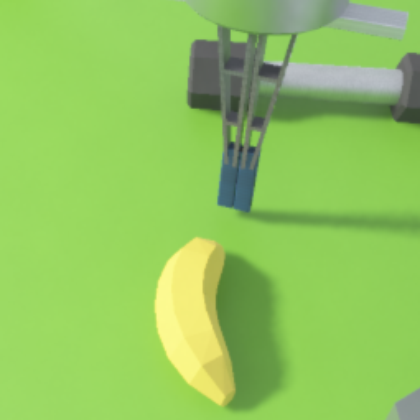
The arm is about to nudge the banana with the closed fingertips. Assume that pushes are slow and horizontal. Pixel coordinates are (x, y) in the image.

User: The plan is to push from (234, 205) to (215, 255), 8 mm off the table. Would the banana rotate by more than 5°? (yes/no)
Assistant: no
